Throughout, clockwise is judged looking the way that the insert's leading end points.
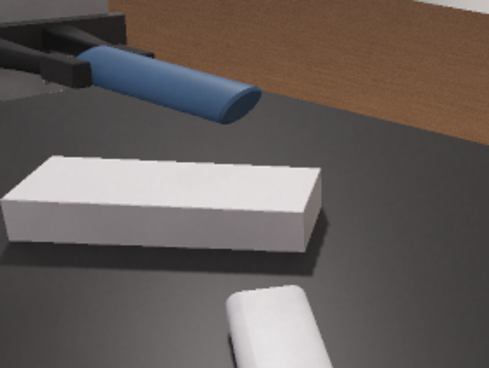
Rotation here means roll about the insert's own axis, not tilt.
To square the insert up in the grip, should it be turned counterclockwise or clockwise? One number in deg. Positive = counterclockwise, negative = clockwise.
19.9
